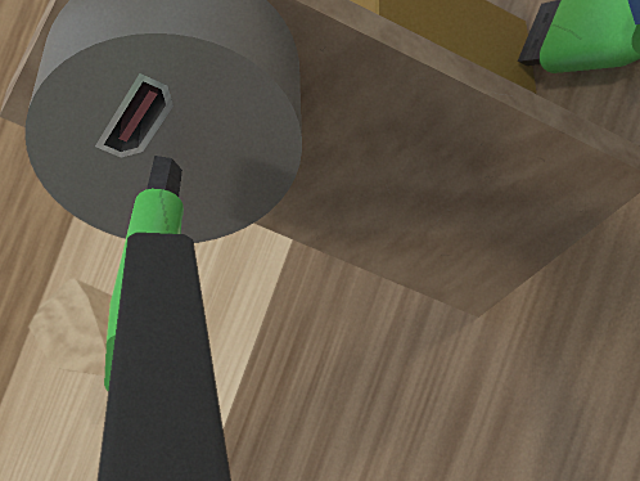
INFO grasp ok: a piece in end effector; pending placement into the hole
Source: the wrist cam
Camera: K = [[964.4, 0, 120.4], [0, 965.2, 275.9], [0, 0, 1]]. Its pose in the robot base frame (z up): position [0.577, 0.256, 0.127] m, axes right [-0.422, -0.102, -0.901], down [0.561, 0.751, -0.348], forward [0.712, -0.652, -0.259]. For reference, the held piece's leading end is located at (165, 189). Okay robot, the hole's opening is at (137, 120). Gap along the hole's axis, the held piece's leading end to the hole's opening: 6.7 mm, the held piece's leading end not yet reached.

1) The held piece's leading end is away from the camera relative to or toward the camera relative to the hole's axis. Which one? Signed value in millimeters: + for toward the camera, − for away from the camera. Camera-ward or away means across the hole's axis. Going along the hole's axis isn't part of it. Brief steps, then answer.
Tip at (165, 189), hole at (137, 120)
Gap along the axis ≈ 6.7 mm
Pushed straight in, it lands at (168, 161)
Its miss has a component of 36.8 px away from the camera
Scale that way ≈ 4.73 px/mm
Offset = 36.8 / 4.73 = 7.8 mm
Final answer: -7.8

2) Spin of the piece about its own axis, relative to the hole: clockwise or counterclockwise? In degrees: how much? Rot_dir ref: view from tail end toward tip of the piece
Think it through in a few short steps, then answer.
Across its tip, its midline runs from (151, 187) to (179, 191)
Matched to the hole, that would run from (153, 183) to (178, 195)
So it's rolled about 23° counterclockwise
Final answer: counterclockwise, 23°

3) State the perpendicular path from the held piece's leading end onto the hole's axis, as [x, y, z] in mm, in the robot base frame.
[-5.1, 0.0, 8.2]

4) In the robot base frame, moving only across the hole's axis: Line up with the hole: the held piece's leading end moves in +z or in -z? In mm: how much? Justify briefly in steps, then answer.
Move right ≈ -5.8 mm, along [-0.36, 0.00, -0.93]
Move away from the camera ≈ -7.8 mm, along [0.93, 0.00, -0.36]
z: -5.8 × -0.93 + -7.8 × -0.36 = 8.2 mm
Final answer: +z, 8.2 mm

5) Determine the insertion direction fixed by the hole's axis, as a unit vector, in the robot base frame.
[0.00, -1.00, 0.00]

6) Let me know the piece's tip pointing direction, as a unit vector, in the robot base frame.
[-0.04, -1.00, -0.07]

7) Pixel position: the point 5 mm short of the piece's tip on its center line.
(161, 211)

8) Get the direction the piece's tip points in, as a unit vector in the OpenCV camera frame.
[0.18, -0.74, 0.64]

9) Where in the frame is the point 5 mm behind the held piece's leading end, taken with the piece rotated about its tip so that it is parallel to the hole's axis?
(163, 211)
